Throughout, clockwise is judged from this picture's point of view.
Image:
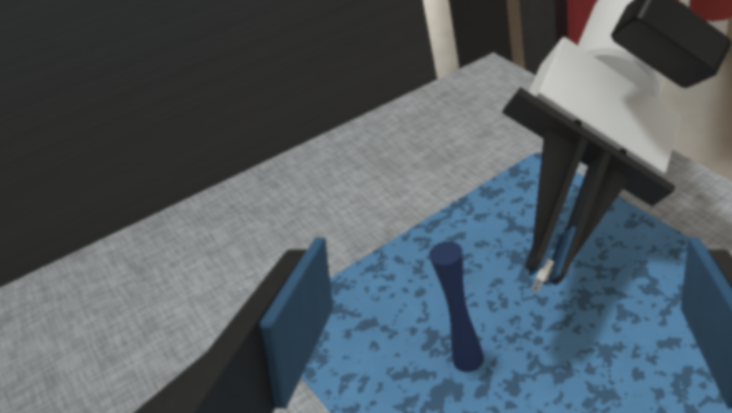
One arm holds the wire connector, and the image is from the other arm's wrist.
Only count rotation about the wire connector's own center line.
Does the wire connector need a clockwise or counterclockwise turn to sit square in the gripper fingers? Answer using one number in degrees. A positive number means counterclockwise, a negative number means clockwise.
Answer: -16

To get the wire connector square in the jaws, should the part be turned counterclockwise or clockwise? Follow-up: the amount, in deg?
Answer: clockwise, 16°
